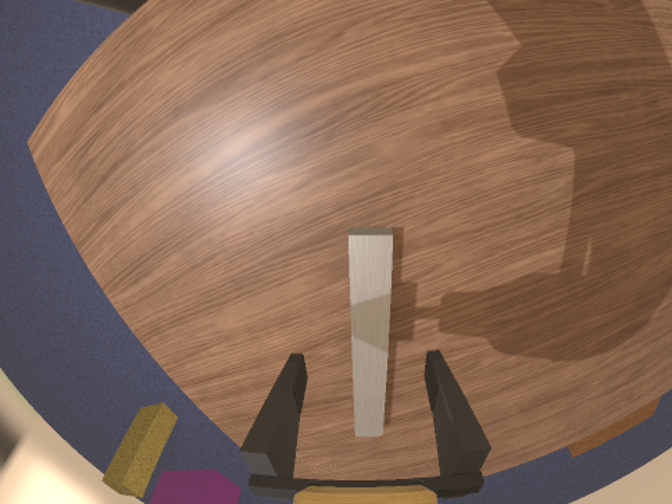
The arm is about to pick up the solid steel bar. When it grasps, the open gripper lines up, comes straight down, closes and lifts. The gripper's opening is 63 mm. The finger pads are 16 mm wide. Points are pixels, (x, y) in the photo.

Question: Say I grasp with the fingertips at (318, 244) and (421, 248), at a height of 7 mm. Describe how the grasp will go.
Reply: It swings in the fingers, since they grip too far from its center of mass.
